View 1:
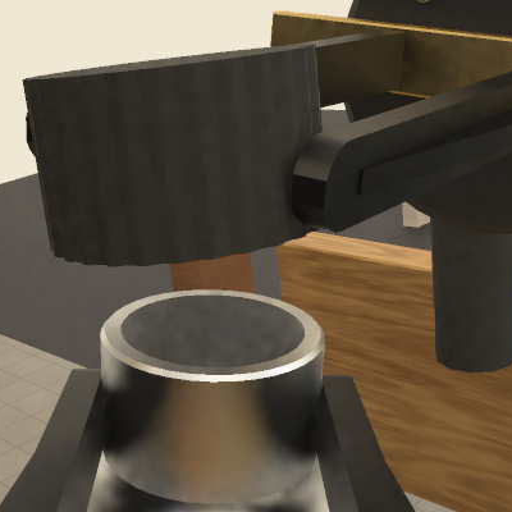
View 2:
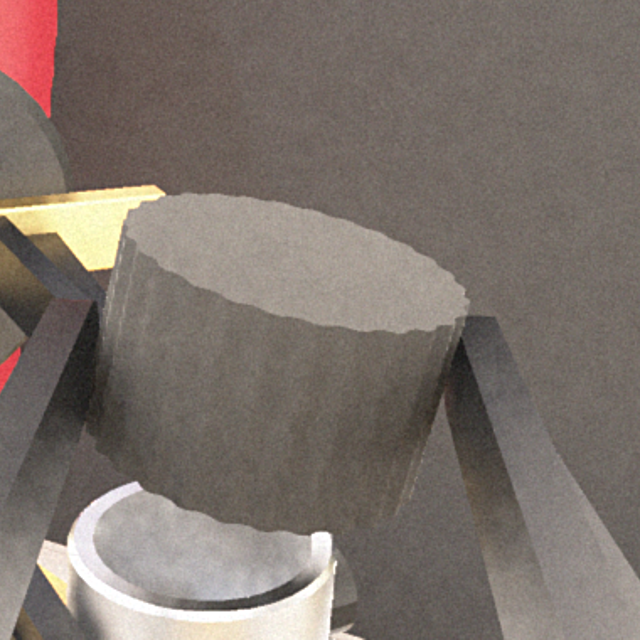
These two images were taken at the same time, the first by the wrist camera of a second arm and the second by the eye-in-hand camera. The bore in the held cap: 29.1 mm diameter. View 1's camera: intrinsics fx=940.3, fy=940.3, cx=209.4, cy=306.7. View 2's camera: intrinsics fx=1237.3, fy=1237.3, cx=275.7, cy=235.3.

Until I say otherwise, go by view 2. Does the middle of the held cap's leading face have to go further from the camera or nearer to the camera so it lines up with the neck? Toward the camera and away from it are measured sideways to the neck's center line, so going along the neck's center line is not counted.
further
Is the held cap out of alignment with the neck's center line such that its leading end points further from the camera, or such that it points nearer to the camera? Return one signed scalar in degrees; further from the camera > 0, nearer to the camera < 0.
0
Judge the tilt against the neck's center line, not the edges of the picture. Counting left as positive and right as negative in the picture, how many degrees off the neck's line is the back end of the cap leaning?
-9°
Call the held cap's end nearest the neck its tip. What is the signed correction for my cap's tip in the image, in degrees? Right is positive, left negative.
9°
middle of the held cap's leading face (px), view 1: [189, 229]
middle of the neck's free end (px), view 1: [212, 327]
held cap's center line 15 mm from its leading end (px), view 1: [175, 108]
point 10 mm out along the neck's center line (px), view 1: [214, 253]
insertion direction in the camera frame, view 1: [-0.02, 0.93, 0.37]
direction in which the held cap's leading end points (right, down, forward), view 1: [0.11, 0.95, 0.28]
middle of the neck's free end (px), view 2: [203, 536]
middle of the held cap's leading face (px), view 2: [249, 439]
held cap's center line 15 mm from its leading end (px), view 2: [284, 306]
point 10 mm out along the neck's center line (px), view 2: [208, 451]
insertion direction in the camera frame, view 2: [-0.07, 0.95, 0.30]
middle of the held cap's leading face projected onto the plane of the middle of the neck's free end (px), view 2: [242, 541]
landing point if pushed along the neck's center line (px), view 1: [188, 318]
